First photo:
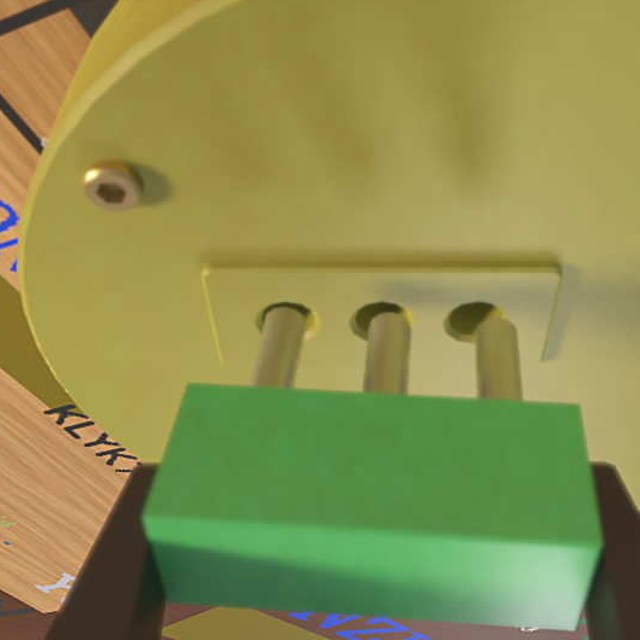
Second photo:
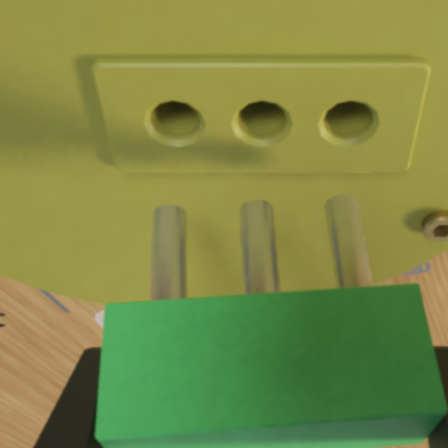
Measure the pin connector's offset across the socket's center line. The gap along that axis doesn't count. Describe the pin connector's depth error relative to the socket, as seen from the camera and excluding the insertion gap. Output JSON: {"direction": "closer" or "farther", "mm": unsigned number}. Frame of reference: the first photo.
{"direction": "closer", "mm": 9}
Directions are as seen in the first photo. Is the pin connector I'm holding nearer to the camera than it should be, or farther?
It's nearer than it should be.
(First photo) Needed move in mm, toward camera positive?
-9 mm
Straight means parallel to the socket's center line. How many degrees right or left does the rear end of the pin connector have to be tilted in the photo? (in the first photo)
4° right.
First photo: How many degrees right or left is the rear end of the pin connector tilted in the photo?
4° left.
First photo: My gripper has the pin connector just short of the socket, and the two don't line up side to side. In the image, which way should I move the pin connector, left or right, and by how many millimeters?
Left, 1 mm
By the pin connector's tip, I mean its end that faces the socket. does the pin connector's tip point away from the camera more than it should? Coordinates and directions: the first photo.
yes
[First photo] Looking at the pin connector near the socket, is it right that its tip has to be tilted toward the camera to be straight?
Yes
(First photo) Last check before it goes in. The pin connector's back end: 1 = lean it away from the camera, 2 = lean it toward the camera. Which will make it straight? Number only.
1
